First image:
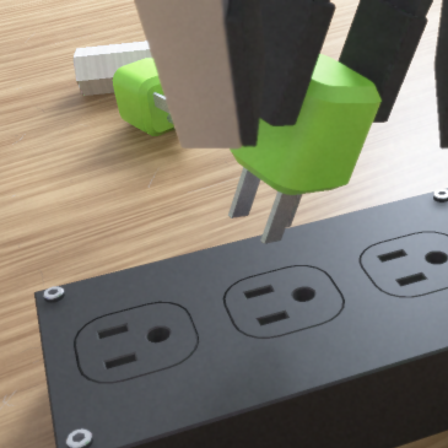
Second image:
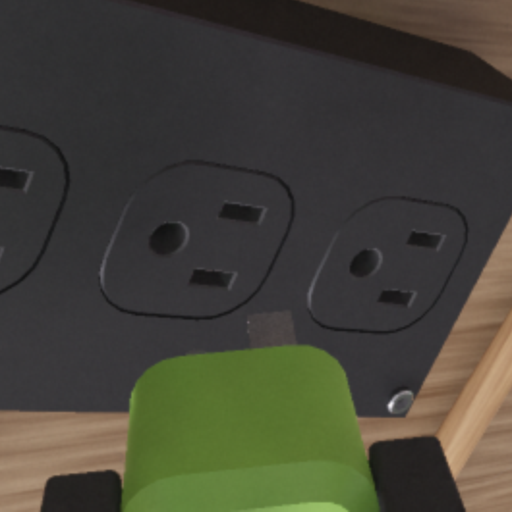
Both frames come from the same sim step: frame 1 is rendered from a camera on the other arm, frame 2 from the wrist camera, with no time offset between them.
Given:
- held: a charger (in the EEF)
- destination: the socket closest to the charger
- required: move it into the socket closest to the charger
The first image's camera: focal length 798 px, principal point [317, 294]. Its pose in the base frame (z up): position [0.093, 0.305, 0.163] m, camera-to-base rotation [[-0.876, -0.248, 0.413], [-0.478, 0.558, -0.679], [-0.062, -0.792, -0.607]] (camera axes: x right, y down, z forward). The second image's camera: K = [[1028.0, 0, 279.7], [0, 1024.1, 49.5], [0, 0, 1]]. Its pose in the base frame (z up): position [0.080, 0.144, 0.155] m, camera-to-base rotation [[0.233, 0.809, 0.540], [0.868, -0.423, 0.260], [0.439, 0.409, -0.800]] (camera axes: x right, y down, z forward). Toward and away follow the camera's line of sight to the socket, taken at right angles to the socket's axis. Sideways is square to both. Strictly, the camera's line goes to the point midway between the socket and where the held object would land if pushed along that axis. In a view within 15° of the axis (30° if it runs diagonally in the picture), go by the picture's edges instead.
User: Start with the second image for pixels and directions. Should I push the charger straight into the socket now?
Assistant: No. Tilt the charger's back end 14.1° right and 19.4° farther from the camera, pivoting on its tip. Roll it 26.2° clockwise, as seen from its back end. Move the charger 4.8 mm right and 4.6 mm closer to the camera. Then slide it straight in.
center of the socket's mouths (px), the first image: [283, 299]
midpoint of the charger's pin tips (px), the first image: [267, 226]
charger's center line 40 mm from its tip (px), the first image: [317, 84]
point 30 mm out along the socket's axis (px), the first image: [272, 205]
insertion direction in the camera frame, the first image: [0.06, 0.79, 0.61]
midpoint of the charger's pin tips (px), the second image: [236, 357]
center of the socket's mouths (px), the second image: [200, 243]
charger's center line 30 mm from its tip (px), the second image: [248, 497]
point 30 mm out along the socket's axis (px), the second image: [283, 366]
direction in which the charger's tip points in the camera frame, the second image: [-0.09, -0.27, 0.96]
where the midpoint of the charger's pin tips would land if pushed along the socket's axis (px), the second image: [187, 278]
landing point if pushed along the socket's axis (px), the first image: [274, 286]
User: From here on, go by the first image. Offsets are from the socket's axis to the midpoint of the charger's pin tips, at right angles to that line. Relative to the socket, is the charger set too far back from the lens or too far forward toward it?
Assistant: Too far back from the lens, 6.3 mm.
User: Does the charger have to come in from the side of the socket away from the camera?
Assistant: Yes
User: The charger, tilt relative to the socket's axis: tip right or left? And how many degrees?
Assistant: left, 23.5°
